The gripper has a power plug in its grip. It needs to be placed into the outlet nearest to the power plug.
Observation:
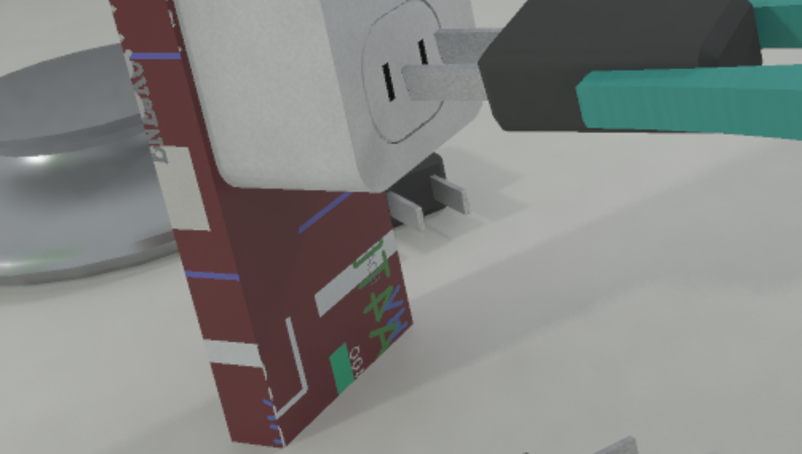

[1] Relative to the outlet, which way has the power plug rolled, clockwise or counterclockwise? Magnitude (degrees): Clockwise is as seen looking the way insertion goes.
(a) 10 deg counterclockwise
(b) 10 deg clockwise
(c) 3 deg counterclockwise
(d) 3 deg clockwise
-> a
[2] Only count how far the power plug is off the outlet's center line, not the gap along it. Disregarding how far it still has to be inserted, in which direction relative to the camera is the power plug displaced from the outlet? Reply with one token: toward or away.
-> toward
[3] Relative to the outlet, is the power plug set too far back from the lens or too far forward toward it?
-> Too far forward toward the lens, 3 mm.
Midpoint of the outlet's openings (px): (406, 70)
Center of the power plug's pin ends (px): (422, 64)
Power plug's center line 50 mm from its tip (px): (688, 61)
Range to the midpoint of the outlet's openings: 28.0 cm
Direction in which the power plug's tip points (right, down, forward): [-0.88, -0.04, 0.47]
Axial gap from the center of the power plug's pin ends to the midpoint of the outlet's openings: 0.005 m
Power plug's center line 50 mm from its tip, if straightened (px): (688, 62)
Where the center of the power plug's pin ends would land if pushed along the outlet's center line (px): (397, 64)
